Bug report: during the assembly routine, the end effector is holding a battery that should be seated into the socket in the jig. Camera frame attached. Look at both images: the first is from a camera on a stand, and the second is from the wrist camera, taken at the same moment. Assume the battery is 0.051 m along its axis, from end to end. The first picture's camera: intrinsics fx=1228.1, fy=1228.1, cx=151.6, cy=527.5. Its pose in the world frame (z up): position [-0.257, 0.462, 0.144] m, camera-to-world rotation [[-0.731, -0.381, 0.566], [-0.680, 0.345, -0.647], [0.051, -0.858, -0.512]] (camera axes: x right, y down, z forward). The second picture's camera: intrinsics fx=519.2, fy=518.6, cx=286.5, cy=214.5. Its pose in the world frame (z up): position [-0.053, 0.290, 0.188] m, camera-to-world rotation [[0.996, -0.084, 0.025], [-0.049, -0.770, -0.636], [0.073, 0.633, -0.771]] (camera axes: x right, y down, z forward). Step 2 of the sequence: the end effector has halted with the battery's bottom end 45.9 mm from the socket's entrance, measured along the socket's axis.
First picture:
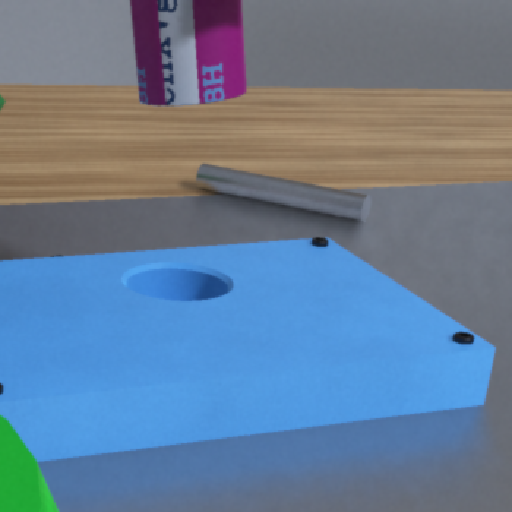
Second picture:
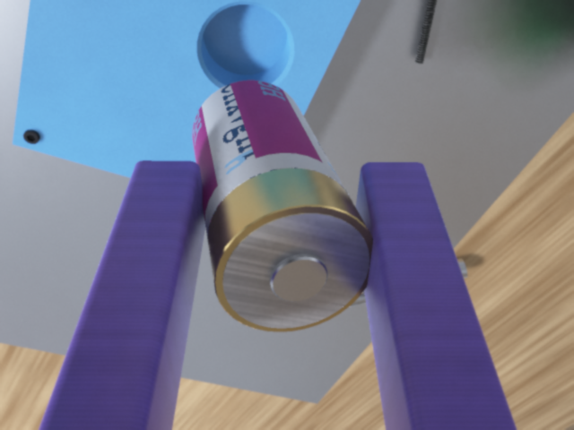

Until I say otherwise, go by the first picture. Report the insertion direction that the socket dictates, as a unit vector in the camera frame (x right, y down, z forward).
[-0.05, 0.86, 0.51]
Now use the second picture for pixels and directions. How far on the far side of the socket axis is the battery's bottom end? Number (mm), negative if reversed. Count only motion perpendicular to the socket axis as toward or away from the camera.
1
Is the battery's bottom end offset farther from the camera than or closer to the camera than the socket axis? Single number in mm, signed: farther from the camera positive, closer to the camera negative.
1
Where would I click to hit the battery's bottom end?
(248, 133)
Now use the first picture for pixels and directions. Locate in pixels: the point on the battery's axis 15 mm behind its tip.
(188, 30)
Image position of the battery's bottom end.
(193, 97)
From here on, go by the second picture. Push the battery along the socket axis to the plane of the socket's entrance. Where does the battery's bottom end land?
(246, 55)
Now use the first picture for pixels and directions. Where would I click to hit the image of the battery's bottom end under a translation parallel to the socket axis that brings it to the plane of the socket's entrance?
(181, 280)
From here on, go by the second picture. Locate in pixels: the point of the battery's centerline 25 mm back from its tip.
(268, 190)
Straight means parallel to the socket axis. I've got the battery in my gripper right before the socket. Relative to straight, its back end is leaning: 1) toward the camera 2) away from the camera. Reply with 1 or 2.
1
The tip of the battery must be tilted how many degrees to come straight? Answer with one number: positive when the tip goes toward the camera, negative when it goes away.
+4.0°
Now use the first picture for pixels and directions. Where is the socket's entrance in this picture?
(177, 281)
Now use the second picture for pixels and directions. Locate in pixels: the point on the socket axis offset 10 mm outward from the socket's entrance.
(246, 65)
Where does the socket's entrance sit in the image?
(245, 51)
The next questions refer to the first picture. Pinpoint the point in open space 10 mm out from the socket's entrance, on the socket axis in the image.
(180, 243)
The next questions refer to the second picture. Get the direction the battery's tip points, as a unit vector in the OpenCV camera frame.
[-0.21, -0.57, 0.80]
